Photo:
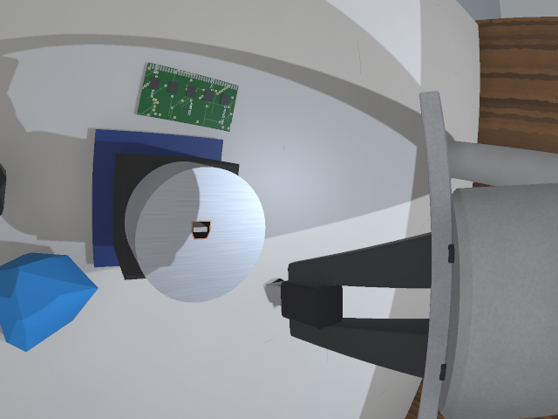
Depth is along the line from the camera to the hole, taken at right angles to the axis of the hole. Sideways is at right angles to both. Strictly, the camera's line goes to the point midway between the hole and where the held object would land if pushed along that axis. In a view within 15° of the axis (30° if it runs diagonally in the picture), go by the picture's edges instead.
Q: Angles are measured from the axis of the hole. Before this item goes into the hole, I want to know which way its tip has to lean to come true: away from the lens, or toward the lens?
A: Toward the lens
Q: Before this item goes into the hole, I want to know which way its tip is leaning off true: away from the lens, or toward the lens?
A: Away from the lens
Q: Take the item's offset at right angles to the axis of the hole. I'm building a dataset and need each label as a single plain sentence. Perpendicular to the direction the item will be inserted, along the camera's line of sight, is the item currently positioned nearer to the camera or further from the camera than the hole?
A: It is positioned further from the camera.
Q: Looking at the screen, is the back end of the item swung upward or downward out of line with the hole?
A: upward
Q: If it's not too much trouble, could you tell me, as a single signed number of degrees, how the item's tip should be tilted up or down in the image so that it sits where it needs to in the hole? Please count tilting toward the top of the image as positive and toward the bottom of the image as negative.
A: +12°
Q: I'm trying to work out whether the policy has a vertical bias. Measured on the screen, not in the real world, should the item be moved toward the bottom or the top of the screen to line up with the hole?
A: Top
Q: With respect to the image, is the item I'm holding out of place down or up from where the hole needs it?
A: down
